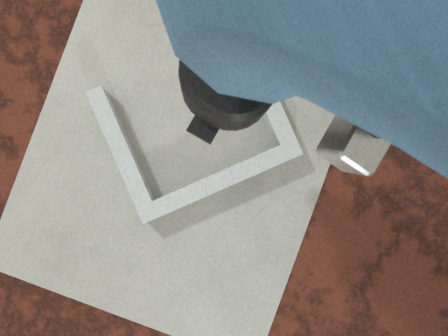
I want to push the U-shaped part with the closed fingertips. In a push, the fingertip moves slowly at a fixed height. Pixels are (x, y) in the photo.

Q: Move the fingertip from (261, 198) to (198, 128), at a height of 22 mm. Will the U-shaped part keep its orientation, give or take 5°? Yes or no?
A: No
